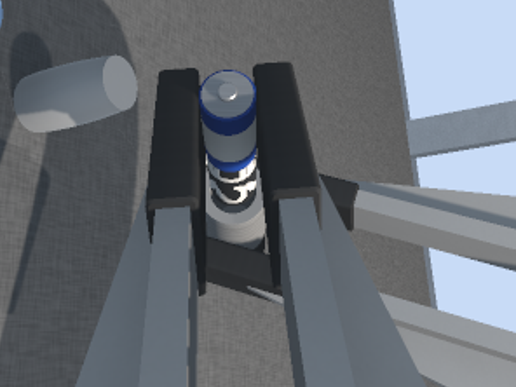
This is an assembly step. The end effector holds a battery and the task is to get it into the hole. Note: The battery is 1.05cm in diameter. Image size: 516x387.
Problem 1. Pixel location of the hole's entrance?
(233, 190)
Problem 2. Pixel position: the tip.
(233, 184)
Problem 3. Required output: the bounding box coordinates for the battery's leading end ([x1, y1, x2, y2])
[211, 164, 255, 205]
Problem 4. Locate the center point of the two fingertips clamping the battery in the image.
(228, 108)
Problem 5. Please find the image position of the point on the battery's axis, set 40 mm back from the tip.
(228, 104)
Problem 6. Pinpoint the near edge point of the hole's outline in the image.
(234, 213)
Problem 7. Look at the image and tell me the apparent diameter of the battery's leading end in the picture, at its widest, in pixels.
44 px
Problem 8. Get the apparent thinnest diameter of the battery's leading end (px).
41 px
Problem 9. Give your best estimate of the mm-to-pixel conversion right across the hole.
3.9
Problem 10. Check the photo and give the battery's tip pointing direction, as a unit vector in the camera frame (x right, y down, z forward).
[-0.01, 0.55, 0.83]
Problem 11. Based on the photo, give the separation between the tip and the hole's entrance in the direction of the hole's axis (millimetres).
20.2 mm
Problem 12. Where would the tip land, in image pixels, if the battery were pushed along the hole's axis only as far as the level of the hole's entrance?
(235, 214)
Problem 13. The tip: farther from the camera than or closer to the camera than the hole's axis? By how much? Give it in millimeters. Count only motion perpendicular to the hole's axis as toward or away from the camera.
closer, 6.2 mm
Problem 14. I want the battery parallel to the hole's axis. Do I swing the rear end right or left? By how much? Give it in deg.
0 degrees
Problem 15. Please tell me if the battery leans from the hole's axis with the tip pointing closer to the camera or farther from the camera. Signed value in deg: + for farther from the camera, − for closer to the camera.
0
